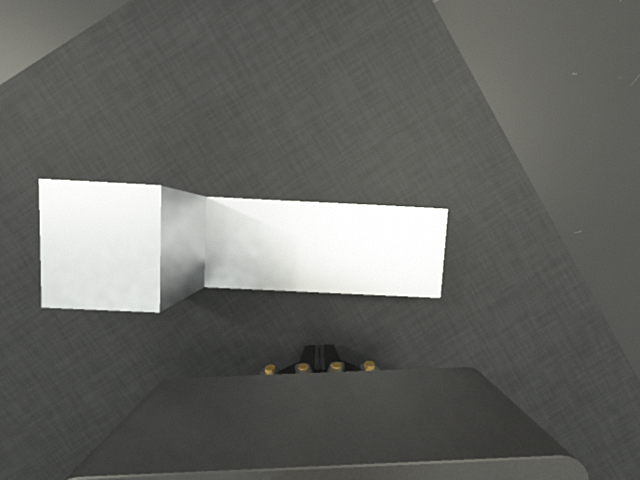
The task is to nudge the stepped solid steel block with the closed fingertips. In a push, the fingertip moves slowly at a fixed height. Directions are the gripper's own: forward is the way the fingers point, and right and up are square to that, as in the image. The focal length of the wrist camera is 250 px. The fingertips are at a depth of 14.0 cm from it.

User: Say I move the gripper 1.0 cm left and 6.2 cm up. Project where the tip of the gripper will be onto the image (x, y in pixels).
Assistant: (298, 250)

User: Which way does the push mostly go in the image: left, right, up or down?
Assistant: up

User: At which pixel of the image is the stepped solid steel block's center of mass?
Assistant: (238, 244)

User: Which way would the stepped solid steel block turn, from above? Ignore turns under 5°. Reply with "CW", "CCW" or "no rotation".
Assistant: CCW
